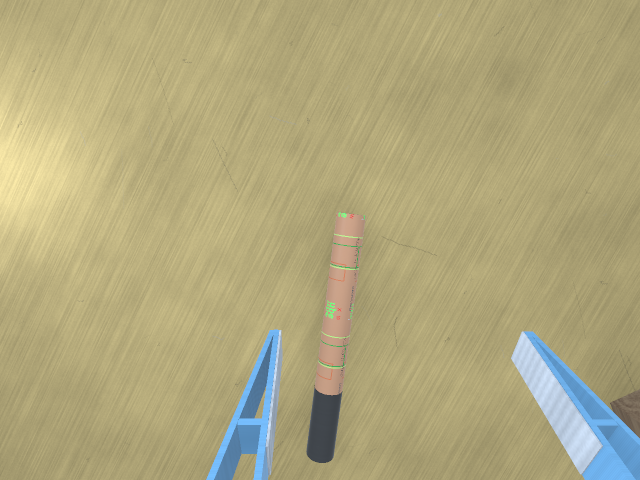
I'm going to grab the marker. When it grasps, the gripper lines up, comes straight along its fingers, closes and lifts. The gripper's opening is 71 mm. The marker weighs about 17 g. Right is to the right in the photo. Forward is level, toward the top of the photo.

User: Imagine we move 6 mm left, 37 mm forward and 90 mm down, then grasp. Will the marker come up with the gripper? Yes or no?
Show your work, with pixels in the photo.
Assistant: Open fingertips: (284, 213) and (415, 215)
Their height above the table: 10 mm
Way in: clear.
The fingers overlap it by 9 mm from their tips.
Width at the pads: 15 mm
Once gripped, the pads press on it about 10° from head-on.
Weight: about 17 g
Center of mass: (335, 337)
The pads can hold that.
Answer: Yes

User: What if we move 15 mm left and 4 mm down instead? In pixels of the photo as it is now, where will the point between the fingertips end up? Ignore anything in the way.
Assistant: (349, 339)

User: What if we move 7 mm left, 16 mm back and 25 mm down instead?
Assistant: (364, 360)

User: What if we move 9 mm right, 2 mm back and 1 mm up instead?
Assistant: (431, 353)

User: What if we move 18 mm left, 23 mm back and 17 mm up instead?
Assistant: (346, 456)

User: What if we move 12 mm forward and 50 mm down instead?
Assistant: (372, 273)

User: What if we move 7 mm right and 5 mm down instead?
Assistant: (418, 338)

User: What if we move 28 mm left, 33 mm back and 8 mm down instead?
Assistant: (306, 432)
